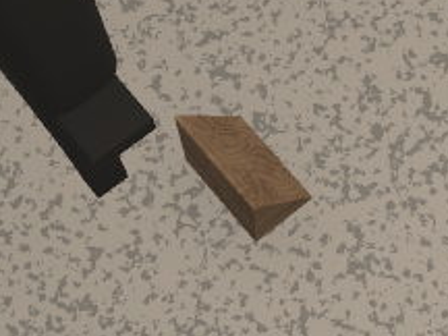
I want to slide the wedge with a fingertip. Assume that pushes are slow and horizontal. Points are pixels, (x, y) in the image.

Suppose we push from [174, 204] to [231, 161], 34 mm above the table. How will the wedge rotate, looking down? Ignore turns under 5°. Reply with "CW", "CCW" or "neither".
neither
